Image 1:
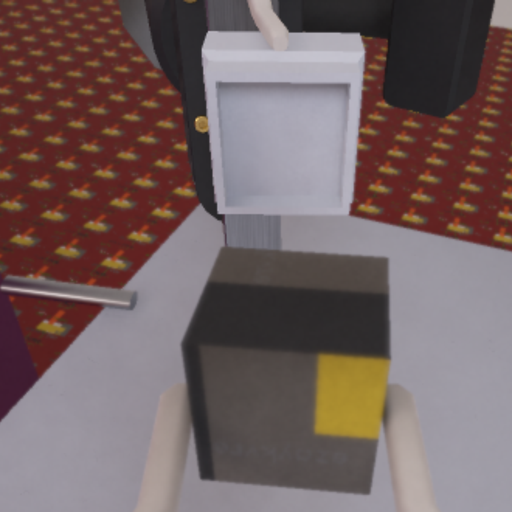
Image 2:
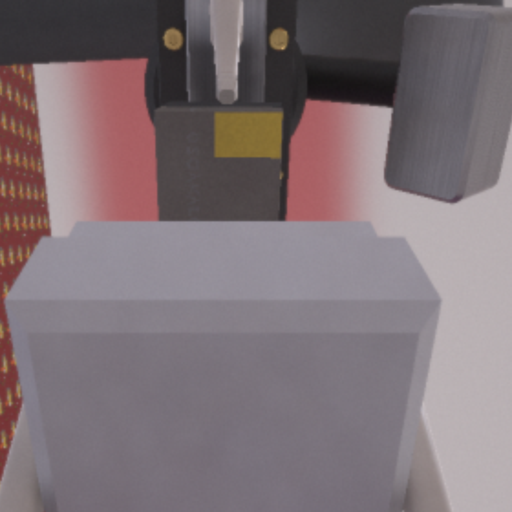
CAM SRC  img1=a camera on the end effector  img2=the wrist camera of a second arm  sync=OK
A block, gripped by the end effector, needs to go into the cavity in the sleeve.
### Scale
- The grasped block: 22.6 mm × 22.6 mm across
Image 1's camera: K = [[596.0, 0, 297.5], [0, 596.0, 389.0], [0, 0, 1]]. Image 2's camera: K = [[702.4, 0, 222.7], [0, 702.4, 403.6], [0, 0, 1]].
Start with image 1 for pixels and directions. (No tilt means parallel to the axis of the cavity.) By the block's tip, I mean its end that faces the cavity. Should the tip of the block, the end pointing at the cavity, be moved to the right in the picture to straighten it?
No

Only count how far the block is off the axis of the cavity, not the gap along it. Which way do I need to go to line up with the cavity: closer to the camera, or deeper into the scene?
Closer to the camera.

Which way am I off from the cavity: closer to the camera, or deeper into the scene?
Deeper into the scene.

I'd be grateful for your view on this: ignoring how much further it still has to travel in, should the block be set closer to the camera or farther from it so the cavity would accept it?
closer

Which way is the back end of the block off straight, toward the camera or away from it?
Toward the camera, by 4°.

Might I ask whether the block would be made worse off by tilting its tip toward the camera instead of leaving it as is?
No

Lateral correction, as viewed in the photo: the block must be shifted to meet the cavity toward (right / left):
Left
